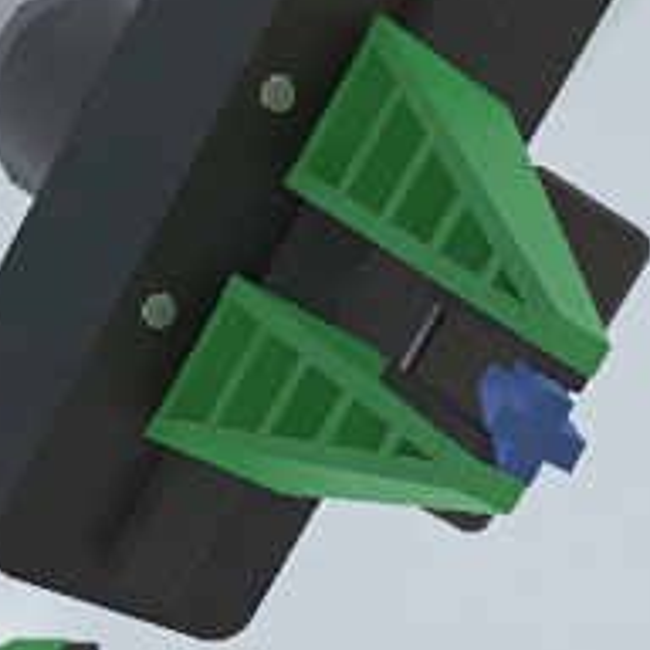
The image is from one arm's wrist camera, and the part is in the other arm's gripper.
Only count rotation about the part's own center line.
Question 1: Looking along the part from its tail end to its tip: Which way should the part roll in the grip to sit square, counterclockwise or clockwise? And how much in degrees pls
Counterclockwise, 3 degrees
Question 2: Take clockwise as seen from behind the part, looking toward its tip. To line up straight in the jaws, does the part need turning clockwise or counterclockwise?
Counterclockwise
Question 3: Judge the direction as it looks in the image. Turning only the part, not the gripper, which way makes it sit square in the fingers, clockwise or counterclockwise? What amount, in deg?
Clockwise, 3 degrees
